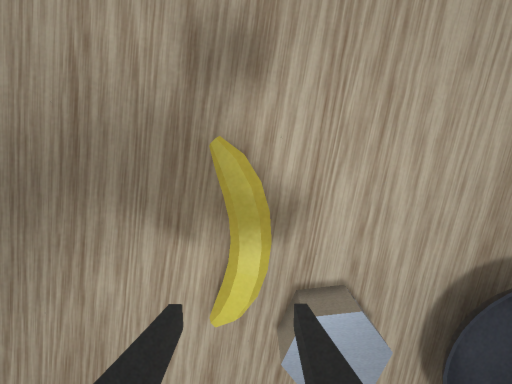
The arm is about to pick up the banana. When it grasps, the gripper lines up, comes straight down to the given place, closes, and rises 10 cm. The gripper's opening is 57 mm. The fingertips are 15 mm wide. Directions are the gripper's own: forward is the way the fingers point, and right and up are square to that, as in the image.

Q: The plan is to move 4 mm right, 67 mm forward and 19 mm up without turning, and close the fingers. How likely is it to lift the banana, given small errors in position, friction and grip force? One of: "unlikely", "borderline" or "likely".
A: borderline

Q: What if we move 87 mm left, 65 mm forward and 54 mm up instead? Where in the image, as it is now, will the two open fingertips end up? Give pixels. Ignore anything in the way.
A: [87, 192] and [164, 192]

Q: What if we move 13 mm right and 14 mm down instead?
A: [208, 339] and [317, 339]

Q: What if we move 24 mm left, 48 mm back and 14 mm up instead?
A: [61, 370] and [239, 369]

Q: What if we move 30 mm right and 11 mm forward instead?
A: [241, 303] and [344, 302]

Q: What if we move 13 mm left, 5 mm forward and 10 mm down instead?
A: [163, 326] and [268, 326]

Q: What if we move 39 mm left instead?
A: [106, 315] and [216, 315]
